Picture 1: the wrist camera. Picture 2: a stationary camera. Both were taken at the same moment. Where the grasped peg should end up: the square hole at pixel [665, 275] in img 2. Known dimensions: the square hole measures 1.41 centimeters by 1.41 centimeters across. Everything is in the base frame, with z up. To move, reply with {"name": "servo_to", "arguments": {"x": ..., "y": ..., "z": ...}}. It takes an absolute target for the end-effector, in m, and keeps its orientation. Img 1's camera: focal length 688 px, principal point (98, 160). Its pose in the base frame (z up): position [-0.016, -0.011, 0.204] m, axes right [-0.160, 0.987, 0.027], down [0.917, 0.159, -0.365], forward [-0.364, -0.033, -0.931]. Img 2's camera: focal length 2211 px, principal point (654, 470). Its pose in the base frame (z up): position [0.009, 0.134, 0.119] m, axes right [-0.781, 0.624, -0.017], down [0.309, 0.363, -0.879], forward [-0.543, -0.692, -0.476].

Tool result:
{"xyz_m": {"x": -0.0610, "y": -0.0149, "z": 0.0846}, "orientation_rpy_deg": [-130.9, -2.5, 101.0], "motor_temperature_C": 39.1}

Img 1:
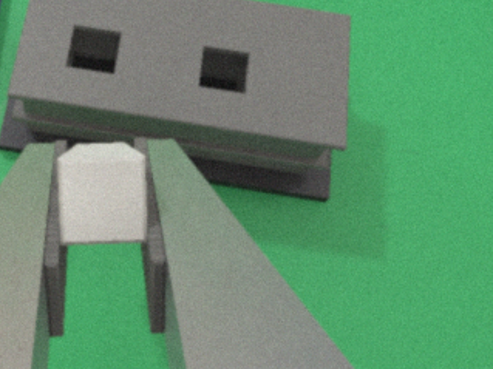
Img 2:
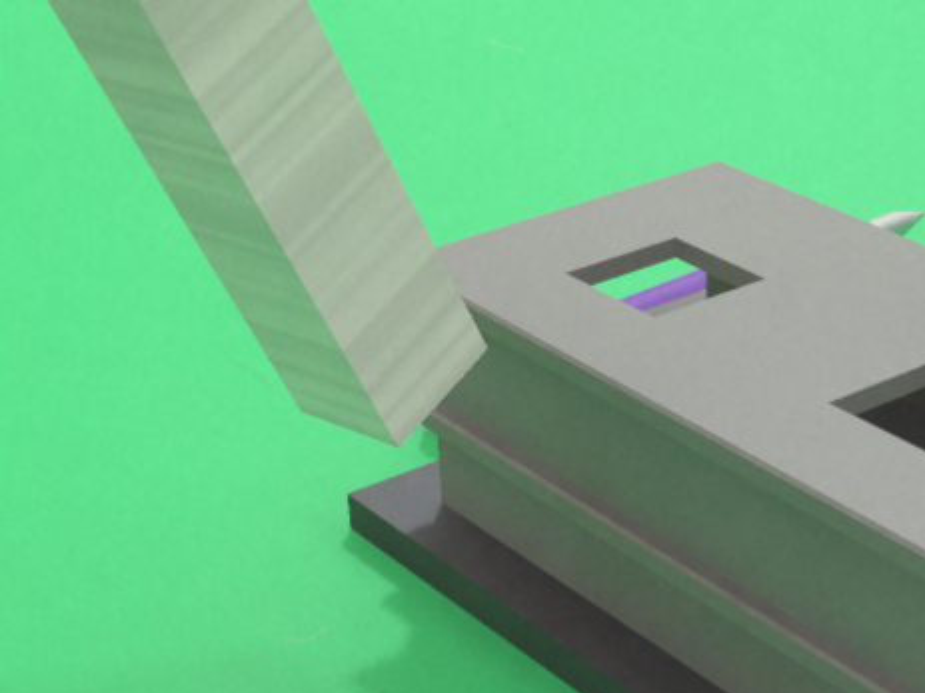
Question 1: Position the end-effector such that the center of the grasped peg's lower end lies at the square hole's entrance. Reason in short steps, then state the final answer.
Now at {"x": -0.0610, "y": -0.0149, "z": 0.0846}
Move by {"x": -0.0365, "y": -0.0080, "z": -0.0027}
x: -0.0610 - 0.0365 = -0.0975
y: -0.0149 - 0.0080 = -0.0229
z: 0.0846 - 0.0027 = 0.0819
Answer: {"name": "servo_to", "arguments": {"x": -0.0975, "y": -0.0229, "z": 0.0819}}
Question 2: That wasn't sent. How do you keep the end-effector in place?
{"name": "servo_to", "arguments": {"x": -0.0610, "y": -0.0149, "z": 0.0846}}
